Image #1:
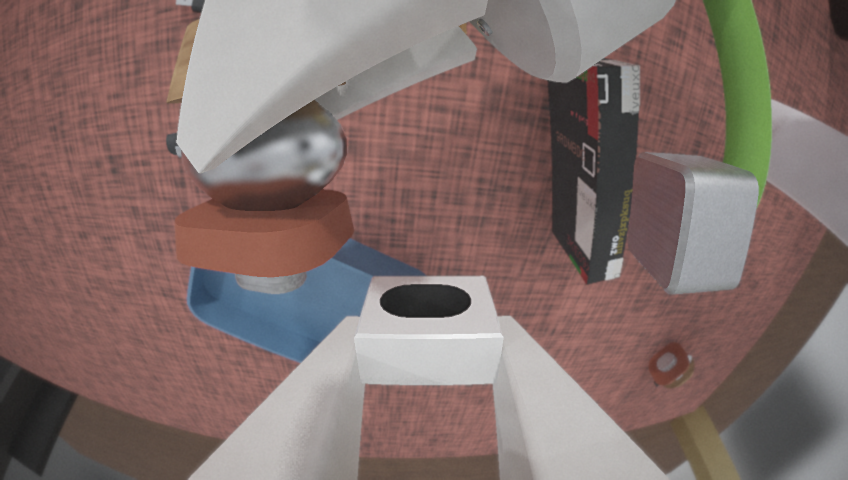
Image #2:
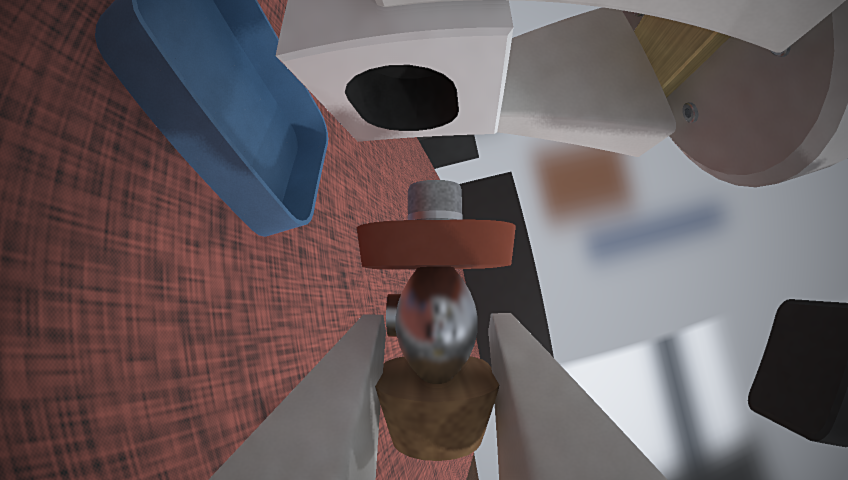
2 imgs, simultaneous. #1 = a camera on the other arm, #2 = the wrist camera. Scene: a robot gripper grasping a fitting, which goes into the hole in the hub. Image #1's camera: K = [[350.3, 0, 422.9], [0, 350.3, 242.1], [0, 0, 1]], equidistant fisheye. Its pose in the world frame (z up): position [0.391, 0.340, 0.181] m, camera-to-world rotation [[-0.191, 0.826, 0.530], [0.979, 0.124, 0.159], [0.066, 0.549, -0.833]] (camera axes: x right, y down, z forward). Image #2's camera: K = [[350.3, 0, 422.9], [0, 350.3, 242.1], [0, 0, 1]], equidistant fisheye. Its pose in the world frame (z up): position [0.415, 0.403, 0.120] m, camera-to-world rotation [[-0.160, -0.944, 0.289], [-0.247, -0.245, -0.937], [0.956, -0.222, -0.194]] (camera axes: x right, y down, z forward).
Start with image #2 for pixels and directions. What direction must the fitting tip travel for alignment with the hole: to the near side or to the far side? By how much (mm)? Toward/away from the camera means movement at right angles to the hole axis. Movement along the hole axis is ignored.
near side, 43.2 mm

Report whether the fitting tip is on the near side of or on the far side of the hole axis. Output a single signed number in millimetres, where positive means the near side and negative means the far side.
-43.2

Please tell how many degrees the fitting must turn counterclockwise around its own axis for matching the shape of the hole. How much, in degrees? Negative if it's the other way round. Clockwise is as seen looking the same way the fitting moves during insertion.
7.8

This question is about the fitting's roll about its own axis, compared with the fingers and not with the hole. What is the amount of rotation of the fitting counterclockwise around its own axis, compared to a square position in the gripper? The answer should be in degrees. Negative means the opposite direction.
-2.1

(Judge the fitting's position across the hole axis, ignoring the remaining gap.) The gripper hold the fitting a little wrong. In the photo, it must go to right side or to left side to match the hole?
Left side

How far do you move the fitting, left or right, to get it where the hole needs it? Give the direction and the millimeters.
5.9 mm left

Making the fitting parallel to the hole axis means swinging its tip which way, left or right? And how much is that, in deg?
0.0°

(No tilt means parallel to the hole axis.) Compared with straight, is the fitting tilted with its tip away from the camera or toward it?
It's tilted with its tip away from the camera.

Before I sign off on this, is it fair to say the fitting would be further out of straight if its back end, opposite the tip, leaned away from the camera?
No
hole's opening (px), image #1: (425, 299)
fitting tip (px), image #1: (271, 280)
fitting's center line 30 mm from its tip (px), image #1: (256, 175)
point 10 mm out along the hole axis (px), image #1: (425, 266)
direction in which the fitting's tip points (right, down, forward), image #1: [-0.02, 0.93, 0.38]
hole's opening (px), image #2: (405, 103)
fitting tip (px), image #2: (434, 189)
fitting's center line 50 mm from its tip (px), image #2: (436, 367)
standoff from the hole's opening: 5.5 mm
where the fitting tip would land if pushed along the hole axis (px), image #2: (433, 171)
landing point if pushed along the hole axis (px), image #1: (274, 296)
